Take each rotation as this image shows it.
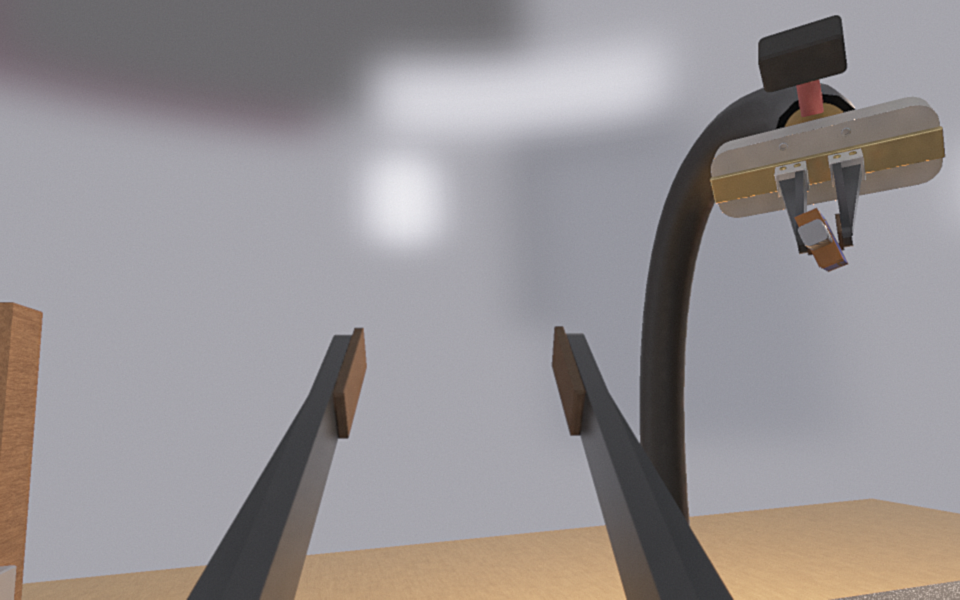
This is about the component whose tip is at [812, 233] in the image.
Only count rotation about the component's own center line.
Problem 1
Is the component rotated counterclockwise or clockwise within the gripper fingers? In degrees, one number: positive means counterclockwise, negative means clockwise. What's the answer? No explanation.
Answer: 16
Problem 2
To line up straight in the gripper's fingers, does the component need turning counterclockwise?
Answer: No
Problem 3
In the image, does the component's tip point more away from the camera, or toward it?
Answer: Toward
